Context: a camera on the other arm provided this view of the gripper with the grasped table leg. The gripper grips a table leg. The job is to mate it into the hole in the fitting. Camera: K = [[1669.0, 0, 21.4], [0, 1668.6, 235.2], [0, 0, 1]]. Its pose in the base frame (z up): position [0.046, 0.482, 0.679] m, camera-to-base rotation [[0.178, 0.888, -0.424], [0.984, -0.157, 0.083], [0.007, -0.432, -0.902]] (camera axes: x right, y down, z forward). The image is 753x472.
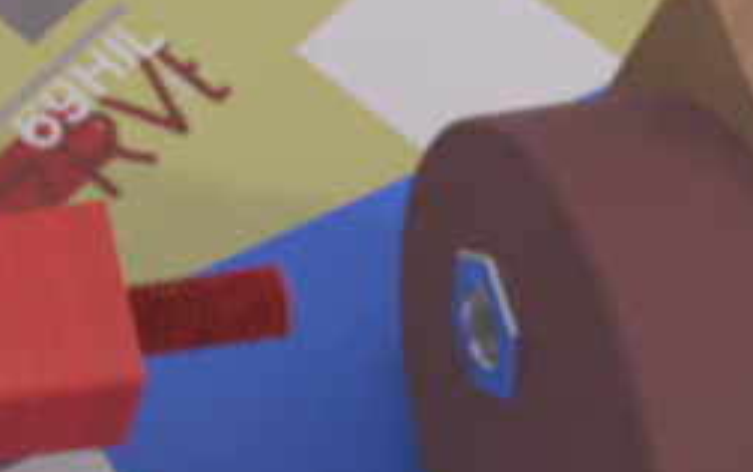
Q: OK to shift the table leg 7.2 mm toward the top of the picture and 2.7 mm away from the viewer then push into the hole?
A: Not yet. That move goes the wrong way. Tilt the table leg's rear end 3° away from the viewer, pivoting on its tip. Move the table leg 7.2 mm toward the bottom of the picture and 2.7 mm away from the viewer. Then slide it straight in.
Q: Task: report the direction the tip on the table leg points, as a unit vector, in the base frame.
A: [0.00, 1.00, -0.05]
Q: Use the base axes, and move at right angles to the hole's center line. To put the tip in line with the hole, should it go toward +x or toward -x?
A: +x
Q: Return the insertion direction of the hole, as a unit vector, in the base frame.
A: [0.00, 1.00, 0.00]
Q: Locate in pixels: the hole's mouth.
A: [481, 325]
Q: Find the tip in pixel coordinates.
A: [280, 300]
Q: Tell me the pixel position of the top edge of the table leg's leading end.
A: [274, 263]
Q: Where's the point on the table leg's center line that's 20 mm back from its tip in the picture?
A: [125, 323]
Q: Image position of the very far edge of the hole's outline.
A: [467, 326]
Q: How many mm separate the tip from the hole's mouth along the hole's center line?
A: 25.8 mm
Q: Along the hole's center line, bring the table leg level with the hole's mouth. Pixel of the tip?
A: [477, 268]
